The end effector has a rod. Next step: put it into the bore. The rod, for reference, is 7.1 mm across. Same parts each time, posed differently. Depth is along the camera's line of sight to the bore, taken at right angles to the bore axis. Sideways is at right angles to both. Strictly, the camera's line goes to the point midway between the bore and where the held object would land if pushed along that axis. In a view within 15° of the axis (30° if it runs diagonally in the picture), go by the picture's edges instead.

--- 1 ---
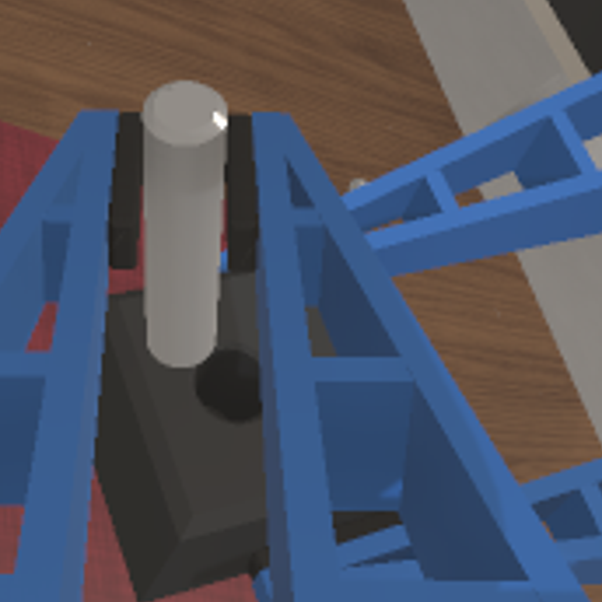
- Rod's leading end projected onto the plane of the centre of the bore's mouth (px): (166, 371)

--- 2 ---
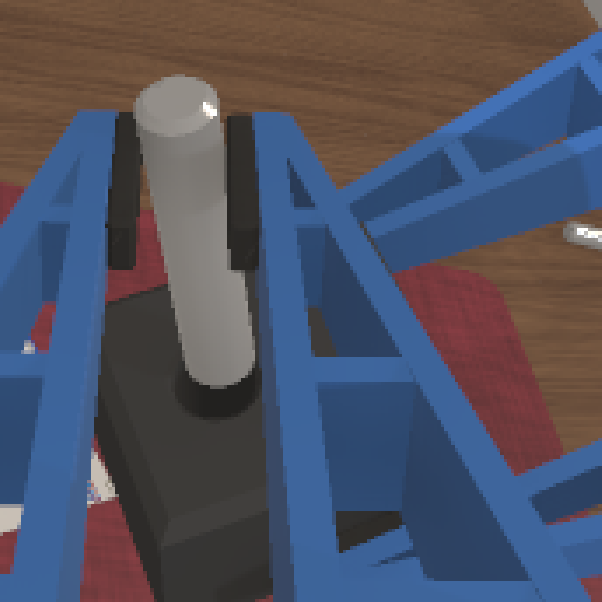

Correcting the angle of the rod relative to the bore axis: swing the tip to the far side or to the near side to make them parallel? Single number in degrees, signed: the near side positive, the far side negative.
-3.8
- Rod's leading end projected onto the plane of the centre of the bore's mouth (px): (221, 366)

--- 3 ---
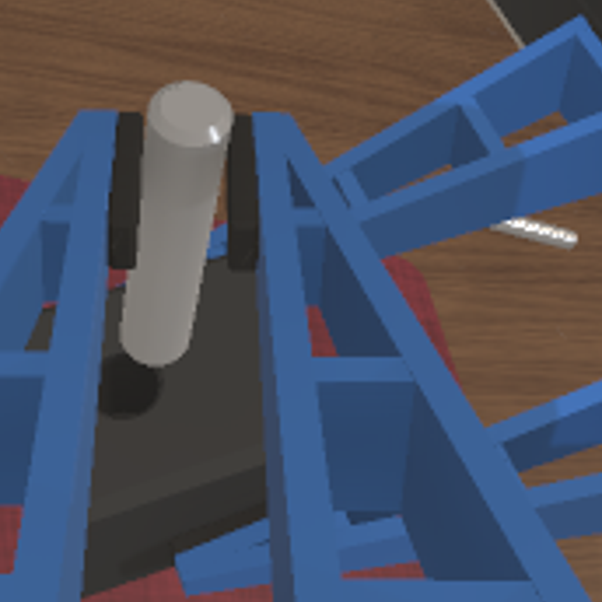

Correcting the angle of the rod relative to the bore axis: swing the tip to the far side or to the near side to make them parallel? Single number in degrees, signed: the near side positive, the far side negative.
0.6
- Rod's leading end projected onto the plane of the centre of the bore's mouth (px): (155, 436)
